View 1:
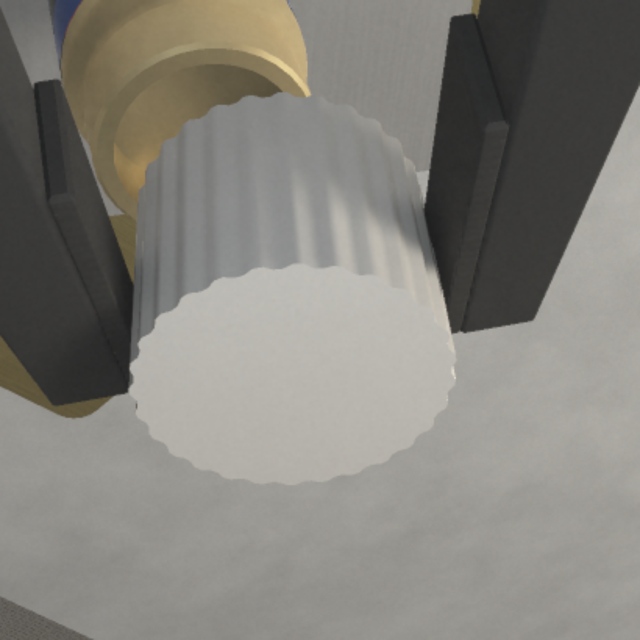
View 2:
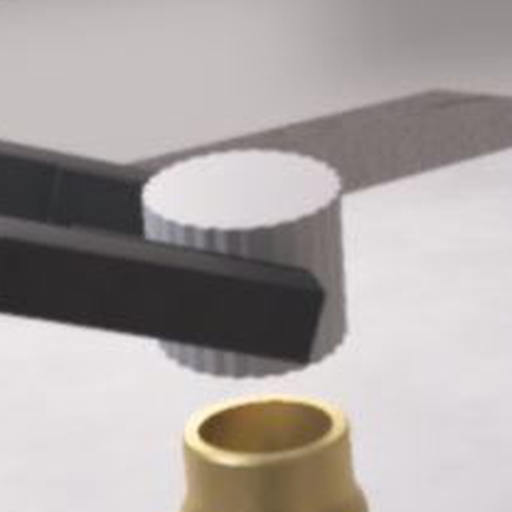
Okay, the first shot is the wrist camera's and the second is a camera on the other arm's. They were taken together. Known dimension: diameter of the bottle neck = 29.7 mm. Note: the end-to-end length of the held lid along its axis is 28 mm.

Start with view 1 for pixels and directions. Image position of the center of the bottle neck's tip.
(208, 149)

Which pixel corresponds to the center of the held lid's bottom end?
(281, 215)

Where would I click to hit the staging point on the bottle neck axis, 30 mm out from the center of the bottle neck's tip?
(256, 306)

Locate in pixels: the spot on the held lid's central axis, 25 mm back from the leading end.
(292, 368)

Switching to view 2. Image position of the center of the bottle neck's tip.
(264, 425)

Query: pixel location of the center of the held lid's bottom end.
(251, 330)

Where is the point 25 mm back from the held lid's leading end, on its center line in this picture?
(242, 201)

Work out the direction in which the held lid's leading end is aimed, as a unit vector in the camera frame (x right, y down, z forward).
[0.09, 0.95, 0.30]

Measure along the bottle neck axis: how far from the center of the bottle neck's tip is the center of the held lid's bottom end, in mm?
15.5 mm

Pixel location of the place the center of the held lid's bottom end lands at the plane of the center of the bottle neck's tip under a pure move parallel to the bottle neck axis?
(259, 412)

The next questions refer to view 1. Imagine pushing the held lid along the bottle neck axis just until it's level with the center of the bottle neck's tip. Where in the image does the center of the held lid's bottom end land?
(255, 141)

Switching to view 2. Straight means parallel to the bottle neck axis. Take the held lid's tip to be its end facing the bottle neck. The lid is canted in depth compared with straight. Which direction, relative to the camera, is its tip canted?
Away from the camera

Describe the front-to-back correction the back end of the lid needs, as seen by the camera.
Leaning away from the camera
